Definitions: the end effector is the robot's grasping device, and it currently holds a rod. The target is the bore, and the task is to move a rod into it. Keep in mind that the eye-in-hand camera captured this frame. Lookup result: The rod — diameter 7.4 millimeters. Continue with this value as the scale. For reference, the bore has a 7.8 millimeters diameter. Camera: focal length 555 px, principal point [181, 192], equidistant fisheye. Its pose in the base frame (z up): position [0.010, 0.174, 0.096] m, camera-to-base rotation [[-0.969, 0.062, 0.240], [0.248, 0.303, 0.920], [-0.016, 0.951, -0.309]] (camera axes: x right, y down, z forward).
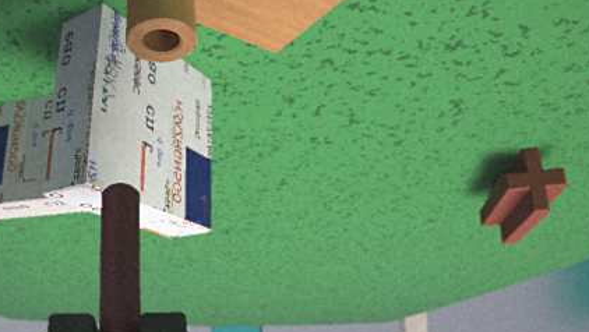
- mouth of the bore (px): [161, 42]
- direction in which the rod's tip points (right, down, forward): [-0.03, -0.92, 0.38]
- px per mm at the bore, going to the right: 4.9
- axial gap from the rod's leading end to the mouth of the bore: 29.2 mm
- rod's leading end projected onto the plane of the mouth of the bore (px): [123, 63]

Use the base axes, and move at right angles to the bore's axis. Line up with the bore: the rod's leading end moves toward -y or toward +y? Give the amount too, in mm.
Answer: -y, 4.6 mm

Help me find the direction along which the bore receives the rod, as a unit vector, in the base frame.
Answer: [0.06, 0.06, -1.00]

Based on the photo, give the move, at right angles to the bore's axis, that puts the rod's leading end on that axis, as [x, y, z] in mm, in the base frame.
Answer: [-9.9, -4.6, -0.9]

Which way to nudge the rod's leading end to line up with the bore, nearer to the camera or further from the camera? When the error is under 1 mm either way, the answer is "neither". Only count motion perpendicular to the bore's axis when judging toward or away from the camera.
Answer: nearer

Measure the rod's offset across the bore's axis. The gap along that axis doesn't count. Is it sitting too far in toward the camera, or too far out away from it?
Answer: Too far out away from it

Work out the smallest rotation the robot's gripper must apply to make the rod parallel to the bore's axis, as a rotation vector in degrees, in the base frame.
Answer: [0, 0, 0]
